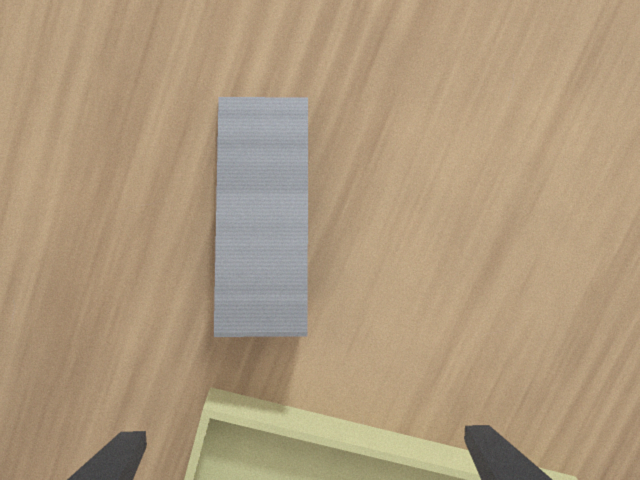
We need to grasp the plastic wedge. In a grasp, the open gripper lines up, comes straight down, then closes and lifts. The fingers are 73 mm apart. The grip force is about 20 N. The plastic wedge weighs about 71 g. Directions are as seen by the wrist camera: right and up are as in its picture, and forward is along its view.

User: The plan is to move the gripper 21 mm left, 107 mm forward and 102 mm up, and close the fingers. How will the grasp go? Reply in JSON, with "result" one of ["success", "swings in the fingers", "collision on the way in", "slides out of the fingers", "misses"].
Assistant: {"result": "misses"}

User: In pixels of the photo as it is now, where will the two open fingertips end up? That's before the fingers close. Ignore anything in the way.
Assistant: (173, 102) and (349, 102)

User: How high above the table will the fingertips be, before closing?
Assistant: 16 mm

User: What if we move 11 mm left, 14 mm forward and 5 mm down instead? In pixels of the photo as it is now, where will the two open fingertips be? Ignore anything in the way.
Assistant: (120, 437) and (408, 432)

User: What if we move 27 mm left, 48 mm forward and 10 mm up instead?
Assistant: (108, 353) and (341, 350)

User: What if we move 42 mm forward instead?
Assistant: (188, 389) and (429, 386)

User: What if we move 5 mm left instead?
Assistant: (123, 437) and (441, 431)

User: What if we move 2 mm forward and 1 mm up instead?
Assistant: (148, 431) and (462, 426)
